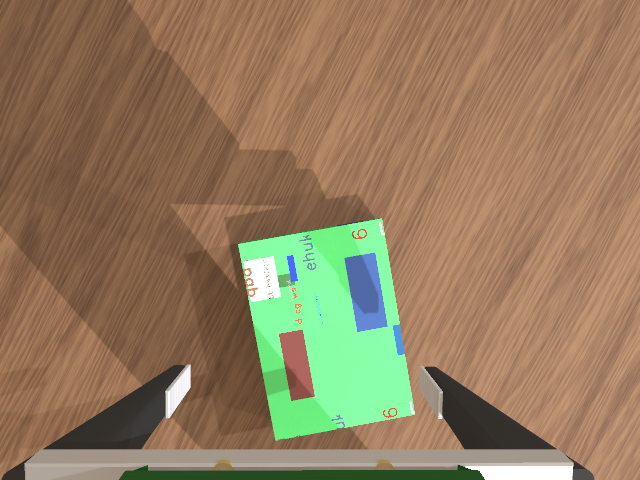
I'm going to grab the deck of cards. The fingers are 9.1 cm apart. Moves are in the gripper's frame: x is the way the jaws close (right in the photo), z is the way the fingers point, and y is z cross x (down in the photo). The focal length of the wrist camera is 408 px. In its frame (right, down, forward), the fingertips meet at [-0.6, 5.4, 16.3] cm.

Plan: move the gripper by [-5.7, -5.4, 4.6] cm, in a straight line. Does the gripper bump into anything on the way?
Yes

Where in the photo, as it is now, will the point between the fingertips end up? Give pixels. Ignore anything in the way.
[193, 234]

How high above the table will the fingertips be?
0.9 cm
